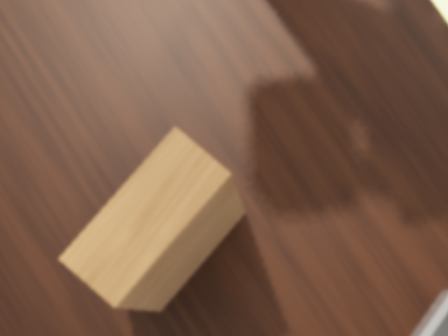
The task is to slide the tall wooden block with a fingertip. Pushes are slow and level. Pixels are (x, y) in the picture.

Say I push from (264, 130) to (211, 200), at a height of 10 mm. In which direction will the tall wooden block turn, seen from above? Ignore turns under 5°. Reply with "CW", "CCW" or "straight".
straight
